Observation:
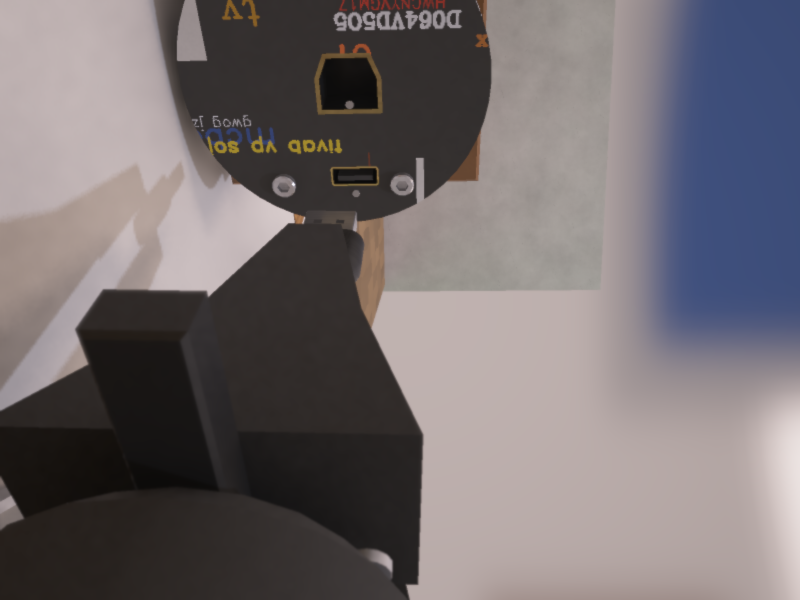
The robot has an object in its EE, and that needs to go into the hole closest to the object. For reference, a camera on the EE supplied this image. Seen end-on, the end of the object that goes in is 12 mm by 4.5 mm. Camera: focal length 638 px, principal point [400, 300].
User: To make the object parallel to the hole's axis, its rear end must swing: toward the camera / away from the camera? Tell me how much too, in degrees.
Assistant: 1° away
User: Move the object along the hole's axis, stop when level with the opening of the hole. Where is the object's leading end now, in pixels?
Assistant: [342, 176]
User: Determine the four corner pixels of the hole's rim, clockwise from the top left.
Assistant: [332, 168], [376, 167], [377, 183], [333, 184]
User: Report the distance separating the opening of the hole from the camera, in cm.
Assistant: 18.0 cm
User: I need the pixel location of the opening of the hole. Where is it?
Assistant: [354, 176]
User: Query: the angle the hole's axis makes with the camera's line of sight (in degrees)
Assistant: 25
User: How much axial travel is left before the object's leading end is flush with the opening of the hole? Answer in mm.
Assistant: 24.4 mm
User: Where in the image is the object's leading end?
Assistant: [332, 218]
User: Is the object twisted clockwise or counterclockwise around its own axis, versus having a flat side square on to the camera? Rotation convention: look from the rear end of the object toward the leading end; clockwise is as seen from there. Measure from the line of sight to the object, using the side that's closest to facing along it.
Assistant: counterclockwise
